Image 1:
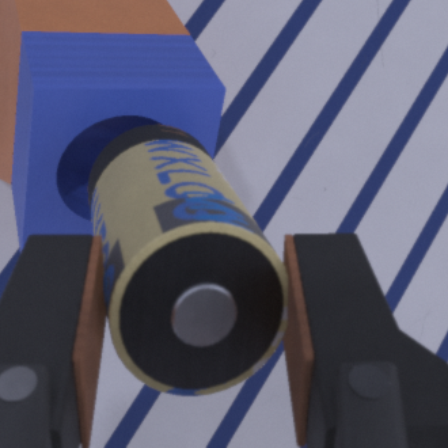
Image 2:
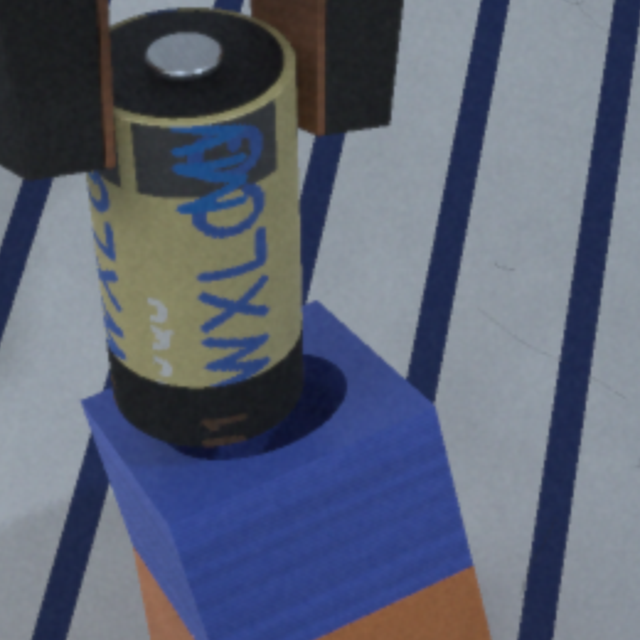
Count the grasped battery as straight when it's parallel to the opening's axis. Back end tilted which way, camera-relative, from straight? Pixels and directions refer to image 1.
Toward the camera.
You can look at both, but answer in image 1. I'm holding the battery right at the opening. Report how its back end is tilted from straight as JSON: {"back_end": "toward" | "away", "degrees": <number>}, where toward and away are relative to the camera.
{"back_end": "toward", "degrees": 16}
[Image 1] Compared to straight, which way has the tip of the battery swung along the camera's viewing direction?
Away from the camera
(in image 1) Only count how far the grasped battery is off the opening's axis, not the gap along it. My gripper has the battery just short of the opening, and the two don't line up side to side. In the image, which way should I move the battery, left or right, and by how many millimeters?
Left, 4.9 mm
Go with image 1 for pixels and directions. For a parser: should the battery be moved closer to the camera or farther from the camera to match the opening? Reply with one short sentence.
It should be moved closer to the camera.
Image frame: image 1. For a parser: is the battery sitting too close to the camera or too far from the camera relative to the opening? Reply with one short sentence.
It is too far from the camera.
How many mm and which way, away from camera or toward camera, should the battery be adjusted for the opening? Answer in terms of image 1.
2.0 mm toward the camera.
